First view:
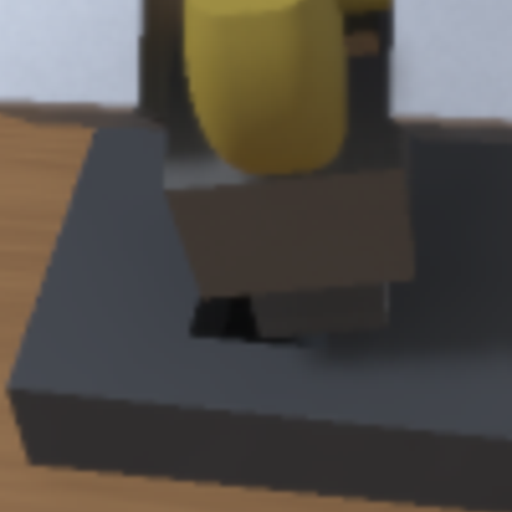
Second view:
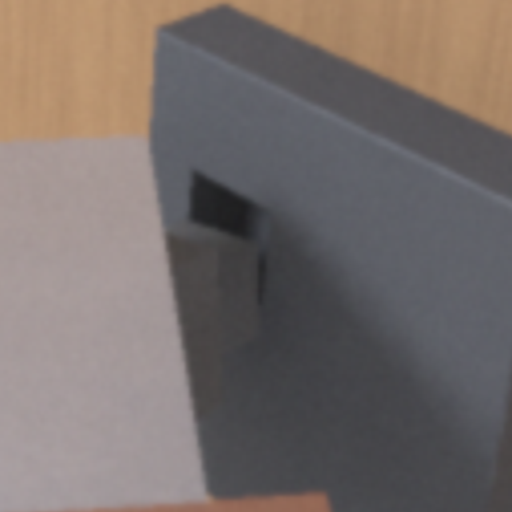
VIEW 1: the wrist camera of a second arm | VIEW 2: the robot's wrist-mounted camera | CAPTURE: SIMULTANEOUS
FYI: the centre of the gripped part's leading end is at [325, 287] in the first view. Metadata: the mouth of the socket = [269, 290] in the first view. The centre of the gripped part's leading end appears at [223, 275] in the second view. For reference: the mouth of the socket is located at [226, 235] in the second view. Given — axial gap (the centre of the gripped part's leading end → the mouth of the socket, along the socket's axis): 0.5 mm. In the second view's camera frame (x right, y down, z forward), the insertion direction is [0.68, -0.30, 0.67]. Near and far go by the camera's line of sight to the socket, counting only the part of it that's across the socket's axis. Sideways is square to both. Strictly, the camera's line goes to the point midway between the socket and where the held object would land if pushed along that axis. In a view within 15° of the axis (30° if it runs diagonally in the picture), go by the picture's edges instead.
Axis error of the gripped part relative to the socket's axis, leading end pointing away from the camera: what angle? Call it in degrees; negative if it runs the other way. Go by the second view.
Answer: 2

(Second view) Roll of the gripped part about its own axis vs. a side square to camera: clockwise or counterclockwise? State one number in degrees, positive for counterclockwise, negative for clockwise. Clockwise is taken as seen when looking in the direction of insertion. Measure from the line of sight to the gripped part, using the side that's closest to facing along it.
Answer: -32

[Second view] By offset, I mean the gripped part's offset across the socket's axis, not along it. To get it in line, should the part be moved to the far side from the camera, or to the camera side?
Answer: To the camera side, 3.1 mm.

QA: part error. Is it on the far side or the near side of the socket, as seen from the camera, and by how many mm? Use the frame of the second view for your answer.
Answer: Far side, 3.1 mm

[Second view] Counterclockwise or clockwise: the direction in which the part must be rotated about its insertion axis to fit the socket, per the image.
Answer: clockwise

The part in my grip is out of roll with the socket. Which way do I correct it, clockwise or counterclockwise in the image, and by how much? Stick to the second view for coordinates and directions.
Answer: Clockwise, by 11°.

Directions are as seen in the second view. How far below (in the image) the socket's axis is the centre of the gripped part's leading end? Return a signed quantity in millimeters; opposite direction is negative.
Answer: 3.9

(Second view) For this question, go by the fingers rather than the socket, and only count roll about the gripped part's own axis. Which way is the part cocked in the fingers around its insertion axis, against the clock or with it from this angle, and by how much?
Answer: Against the clock, 7°

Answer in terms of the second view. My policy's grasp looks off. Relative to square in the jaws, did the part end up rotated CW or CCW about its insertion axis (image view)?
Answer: CCW

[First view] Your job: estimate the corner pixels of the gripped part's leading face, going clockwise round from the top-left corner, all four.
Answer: [266, 248], [383, 238], [385, 328], [264, 339]

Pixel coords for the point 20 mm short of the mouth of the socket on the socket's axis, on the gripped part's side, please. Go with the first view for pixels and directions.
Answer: [245, 131]

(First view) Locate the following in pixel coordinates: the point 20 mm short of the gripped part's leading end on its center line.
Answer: [291, 127]

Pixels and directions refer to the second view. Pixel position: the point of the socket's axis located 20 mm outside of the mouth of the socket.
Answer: [95, 300]

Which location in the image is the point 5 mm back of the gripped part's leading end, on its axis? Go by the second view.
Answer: [193, 289]

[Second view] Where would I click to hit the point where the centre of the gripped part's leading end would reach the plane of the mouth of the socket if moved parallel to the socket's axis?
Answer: [226, 274]

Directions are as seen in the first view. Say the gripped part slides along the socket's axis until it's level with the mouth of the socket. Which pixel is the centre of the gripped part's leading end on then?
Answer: [325, 291]
